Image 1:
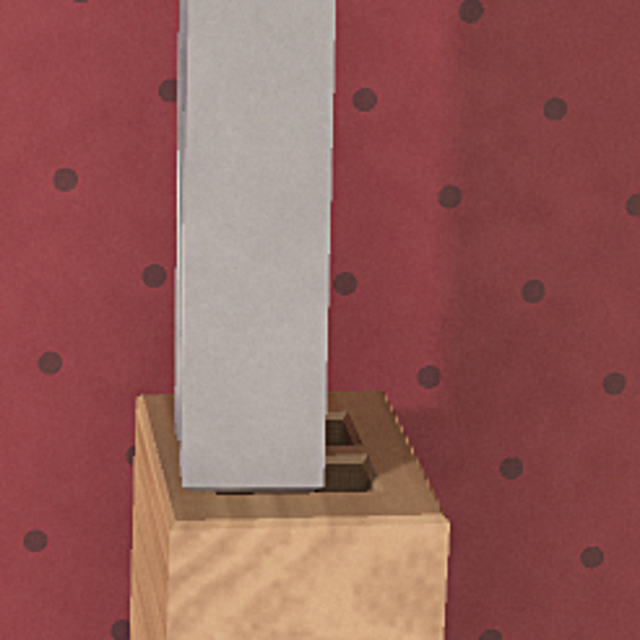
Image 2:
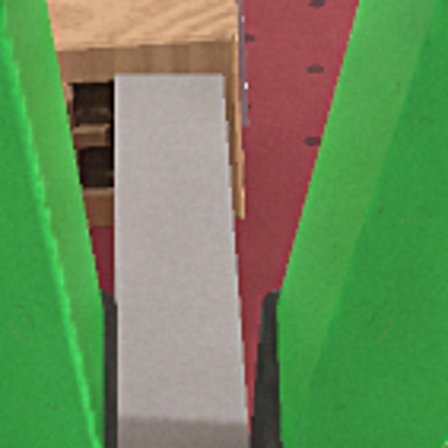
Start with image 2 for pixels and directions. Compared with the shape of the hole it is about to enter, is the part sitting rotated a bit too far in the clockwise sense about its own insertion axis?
Yes
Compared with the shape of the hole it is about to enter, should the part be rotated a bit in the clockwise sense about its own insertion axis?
No
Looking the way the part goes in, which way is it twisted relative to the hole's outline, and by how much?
Clockwise, 4.5°
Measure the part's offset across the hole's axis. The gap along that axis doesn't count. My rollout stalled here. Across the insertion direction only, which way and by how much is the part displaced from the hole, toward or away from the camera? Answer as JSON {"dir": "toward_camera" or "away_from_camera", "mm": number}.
{"dir": "toward_camera", "mm": 1.8}
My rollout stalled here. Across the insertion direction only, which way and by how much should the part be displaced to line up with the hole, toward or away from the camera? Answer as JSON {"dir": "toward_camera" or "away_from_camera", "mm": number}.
{"dir": "away_from_camera", "mm": 1.8}
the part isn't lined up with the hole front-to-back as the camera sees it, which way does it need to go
back, away from the camera
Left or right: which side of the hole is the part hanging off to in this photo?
right
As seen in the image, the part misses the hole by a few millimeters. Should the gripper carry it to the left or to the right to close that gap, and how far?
To the left, 2.7 mm
